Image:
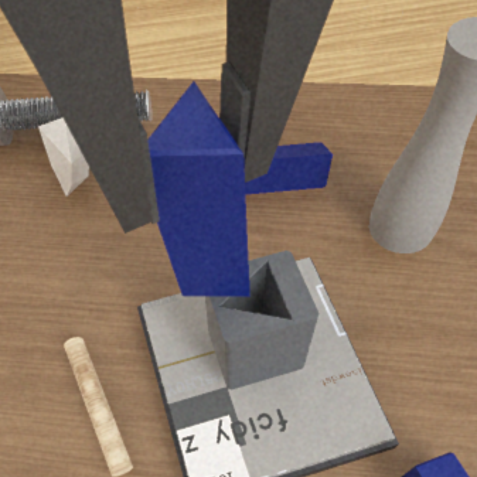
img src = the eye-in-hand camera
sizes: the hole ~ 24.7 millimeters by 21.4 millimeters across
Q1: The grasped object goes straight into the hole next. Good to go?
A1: No. Swing the grasped object's tail end 2° to the right and 8° further from the camera, pivoting on its tip. Roll it 10° clockwise, as seen from its tail end. Move the grasped object 14.6 mm to the right and 4.8 mm nearer to the camera. Then push it straight in.
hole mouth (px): (259, 294)
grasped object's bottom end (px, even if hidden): (217, 279)
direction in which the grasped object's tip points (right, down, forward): [0.10, 0.34, 0.94]
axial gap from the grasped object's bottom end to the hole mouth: 2.2 mm
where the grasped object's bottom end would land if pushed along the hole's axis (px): (217, 283)
